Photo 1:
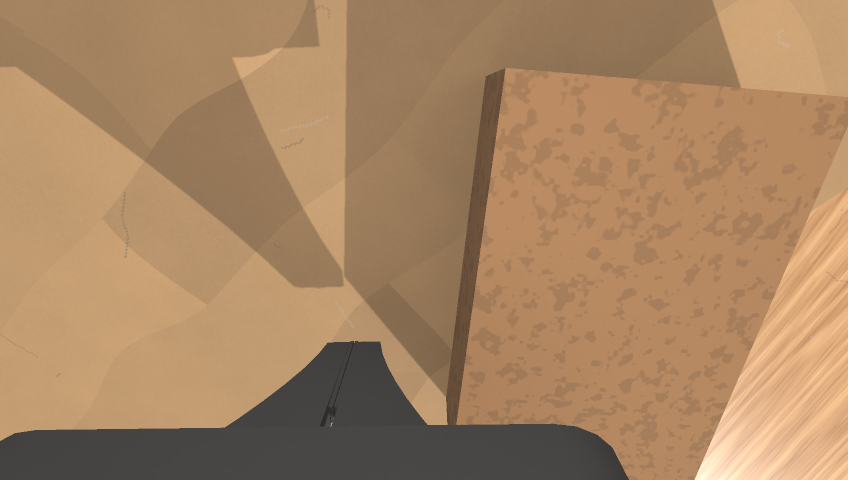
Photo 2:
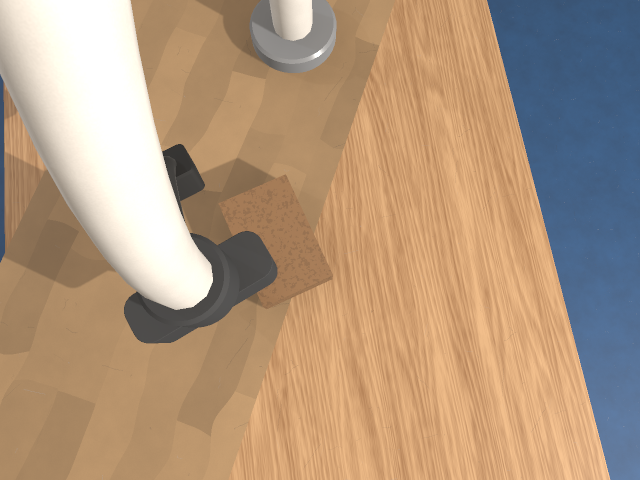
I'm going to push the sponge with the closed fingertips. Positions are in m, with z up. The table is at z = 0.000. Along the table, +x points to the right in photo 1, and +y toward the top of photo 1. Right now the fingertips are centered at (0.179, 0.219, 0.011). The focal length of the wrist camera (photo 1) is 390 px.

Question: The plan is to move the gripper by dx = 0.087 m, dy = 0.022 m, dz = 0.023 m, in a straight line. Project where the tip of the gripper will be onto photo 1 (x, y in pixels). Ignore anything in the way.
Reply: (718, 330)

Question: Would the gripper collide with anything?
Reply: Yes.

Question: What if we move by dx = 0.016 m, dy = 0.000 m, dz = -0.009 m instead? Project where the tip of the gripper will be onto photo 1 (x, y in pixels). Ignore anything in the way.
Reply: (408, 331)

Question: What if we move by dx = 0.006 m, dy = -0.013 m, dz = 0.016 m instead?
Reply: (369, 422)
